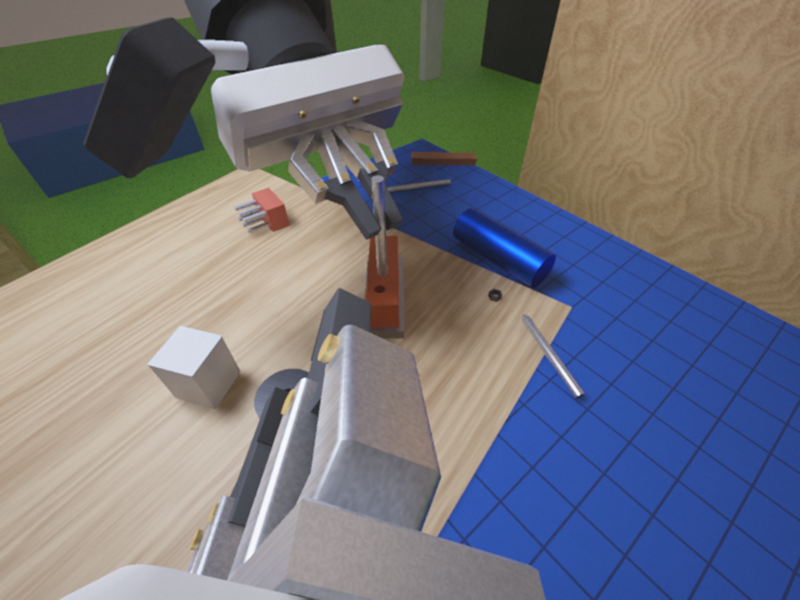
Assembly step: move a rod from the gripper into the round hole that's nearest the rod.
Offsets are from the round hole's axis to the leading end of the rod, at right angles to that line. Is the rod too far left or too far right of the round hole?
right

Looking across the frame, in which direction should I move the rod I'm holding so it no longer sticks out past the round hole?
To the left.

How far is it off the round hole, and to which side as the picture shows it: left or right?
2.7 mm to the right

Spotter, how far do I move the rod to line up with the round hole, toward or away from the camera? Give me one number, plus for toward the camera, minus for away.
-3.9 mm

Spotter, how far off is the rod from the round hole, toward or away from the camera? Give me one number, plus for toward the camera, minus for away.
+3.9 mm

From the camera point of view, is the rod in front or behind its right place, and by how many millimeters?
In front, 3.9 mm
